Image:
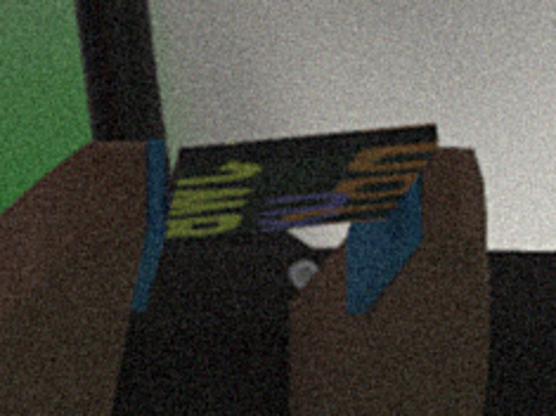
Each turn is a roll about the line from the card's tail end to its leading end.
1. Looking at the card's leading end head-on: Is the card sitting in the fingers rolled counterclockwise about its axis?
Yes
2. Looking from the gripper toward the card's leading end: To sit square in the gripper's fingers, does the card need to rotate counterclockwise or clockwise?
Counterclockwise
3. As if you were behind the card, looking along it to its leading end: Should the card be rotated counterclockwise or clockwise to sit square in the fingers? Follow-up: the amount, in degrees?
Counterclockwise, 7 degrees
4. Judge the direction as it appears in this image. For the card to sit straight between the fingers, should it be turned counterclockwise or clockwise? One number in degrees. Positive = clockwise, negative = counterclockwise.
7
